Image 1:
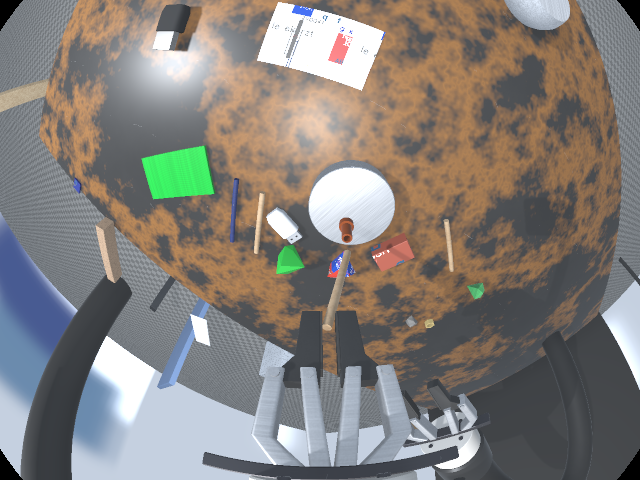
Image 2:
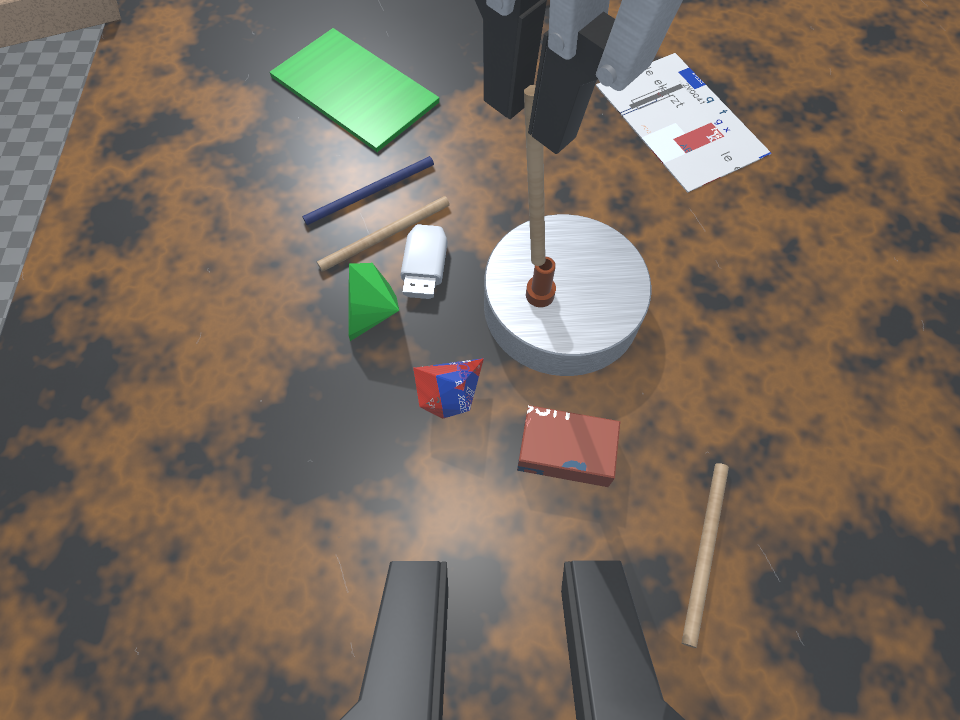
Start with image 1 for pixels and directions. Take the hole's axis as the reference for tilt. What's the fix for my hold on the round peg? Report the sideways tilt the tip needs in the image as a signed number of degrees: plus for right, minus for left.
-10°
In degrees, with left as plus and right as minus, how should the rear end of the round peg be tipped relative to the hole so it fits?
-10°
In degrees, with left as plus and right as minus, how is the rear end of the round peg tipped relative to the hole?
+10°
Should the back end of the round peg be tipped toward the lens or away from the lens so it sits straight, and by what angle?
Away from the lens, 3°
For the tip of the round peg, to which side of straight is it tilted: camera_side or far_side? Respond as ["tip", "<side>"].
["tip", "far_side"]
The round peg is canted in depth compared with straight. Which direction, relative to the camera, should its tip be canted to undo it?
Toward the camera
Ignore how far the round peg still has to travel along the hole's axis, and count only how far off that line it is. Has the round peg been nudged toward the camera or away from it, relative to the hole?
Away from it
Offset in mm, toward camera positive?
-6.1 mm
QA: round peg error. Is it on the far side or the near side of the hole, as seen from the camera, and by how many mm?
Far side, 6.1 mm
